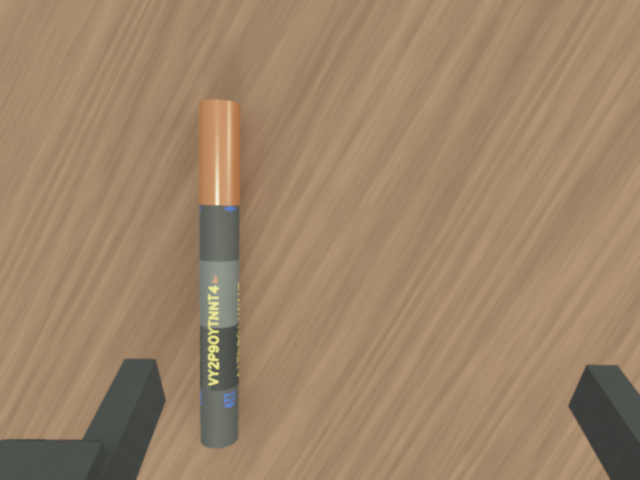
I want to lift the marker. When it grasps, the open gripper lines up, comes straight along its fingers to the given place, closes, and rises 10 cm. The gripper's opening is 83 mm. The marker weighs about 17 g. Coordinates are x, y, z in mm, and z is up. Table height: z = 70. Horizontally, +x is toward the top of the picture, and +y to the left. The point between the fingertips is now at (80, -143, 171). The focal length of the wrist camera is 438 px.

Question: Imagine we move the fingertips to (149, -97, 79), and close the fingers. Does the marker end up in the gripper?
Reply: Yes.
